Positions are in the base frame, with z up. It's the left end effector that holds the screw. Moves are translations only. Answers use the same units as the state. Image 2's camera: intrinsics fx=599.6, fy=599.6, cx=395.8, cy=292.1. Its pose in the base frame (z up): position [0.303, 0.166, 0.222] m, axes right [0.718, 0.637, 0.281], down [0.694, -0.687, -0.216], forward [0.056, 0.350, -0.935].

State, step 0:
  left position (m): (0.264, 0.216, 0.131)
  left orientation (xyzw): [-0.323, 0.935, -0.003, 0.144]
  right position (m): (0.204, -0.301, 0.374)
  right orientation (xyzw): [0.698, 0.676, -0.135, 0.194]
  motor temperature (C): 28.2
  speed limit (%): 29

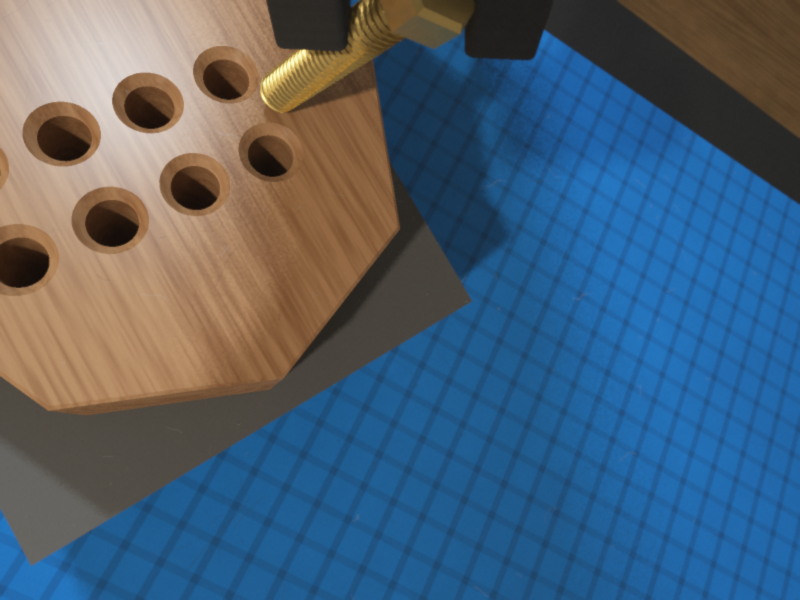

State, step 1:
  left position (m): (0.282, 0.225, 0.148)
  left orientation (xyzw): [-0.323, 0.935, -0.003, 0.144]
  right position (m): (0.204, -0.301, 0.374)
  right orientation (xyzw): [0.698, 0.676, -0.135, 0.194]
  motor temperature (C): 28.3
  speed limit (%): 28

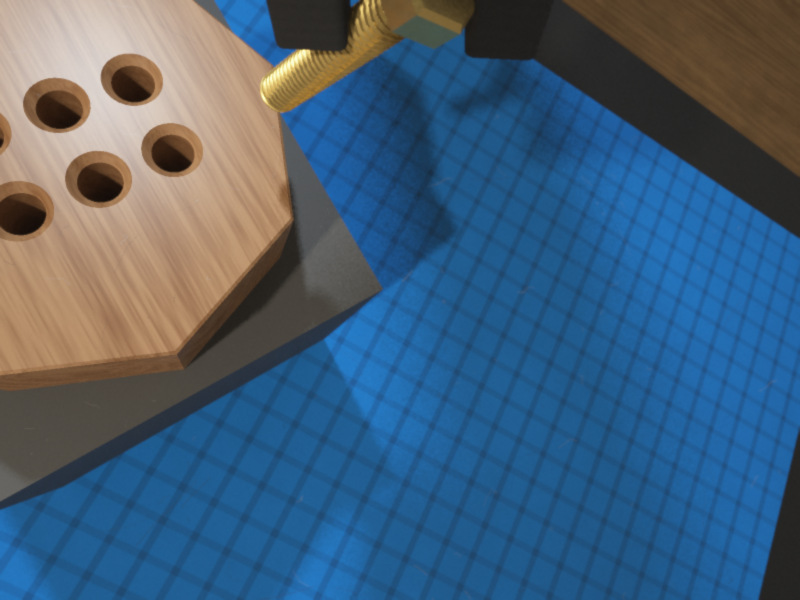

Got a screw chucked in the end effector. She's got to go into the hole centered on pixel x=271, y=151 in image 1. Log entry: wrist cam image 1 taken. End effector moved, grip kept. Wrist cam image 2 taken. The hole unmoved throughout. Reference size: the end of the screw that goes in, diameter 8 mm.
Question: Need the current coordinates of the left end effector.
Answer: (0.282, 0.225, 0.148)
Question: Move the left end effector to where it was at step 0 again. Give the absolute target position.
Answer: (0.264, 0.216, 0.131)
